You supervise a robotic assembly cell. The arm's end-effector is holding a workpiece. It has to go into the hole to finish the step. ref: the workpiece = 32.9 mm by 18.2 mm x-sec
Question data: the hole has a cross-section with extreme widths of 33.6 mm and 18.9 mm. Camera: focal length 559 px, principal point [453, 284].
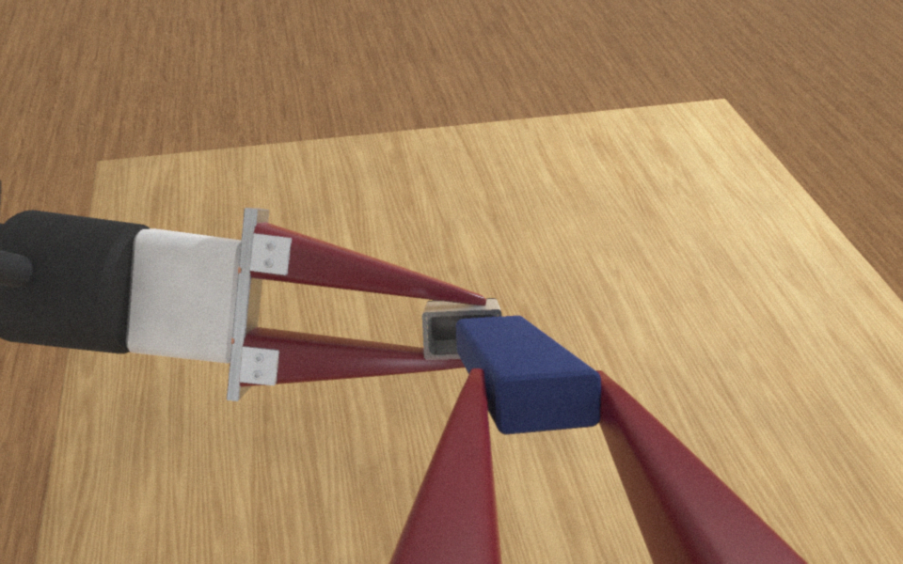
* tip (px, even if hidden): [490, 335]
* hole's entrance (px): [462, 334]
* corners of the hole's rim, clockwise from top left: [426, 317], [496, 314], [498, 352], [428, 355]
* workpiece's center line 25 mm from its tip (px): [501, 347]
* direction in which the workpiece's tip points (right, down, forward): [-0.12, -0.12, 0.99]
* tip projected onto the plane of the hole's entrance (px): [489, 333]
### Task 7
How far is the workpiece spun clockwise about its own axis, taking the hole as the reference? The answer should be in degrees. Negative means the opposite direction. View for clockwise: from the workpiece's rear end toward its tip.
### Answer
0.0
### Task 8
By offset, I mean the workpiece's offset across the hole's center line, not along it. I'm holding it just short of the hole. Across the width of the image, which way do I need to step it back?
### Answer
To the left.
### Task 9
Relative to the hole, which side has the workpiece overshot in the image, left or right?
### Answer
Right
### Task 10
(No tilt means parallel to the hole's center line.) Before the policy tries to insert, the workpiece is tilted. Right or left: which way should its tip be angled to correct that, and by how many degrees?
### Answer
Right, 7.6 degrees
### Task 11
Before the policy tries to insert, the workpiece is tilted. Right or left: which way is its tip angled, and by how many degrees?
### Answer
Left, 7.6 degrees
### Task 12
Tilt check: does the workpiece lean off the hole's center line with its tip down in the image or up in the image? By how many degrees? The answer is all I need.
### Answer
0.6 degrees down
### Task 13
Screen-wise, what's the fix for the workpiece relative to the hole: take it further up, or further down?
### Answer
Take it further down on the screen.
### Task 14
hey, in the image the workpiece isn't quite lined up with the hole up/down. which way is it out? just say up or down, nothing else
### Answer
up
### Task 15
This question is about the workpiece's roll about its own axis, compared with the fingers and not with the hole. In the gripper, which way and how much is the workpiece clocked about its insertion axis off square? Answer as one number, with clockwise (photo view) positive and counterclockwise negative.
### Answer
-3.1°
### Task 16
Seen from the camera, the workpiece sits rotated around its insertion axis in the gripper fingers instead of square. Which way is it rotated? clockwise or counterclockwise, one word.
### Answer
counterclockwise
